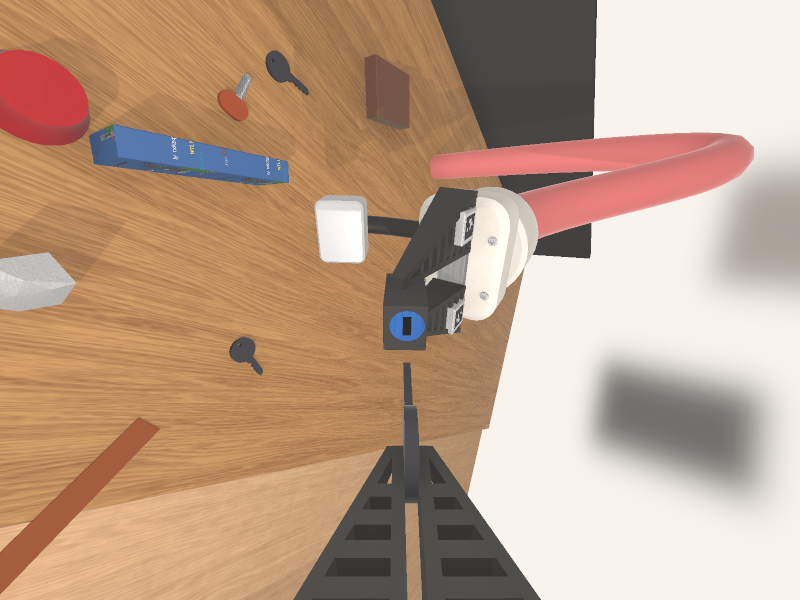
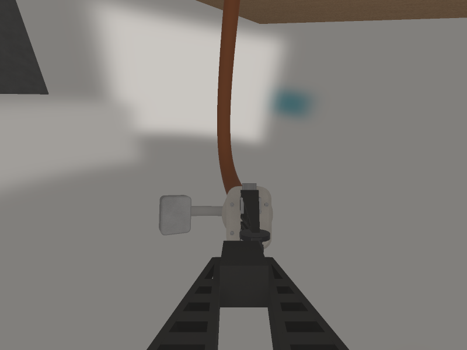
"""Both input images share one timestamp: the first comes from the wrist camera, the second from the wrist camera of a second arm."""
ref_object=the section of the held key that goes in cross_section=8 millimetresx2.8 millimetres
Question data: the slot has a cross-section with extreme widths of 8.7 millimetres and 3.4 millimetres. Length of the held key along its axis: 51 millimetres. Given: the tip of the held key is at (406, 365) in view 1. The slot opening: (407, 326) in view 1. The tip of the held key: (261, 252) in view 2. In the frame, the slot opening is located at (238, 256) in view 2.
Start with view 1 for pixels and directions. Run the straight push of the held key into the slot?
Not yet. Move the held key 0.0005 m right and 0.0148 m toward the camera. Then guide it straight in.
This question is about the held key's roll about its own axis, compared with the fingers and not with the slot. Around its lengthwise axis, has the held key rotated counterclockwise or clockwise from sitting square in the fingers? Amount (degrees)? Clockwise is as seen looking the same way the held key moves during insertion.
0.0 degrees
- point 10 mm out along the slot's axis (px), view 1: (407, 341)
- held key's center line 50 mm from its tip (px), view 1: (411, 491)
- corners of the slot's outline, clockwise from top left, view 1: (403, 316), (411, 317), (411, 335), (402, 335)
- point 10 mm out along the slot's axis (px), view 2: (237, 250)
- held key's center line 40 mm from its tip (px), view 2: (254, 234)
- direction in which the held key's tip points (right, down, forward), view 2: [-0.01, -0.05, -1.00]
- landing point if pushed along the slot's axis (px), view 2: (263, 256)
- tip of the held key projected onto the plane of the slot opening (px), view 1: (406, 356)
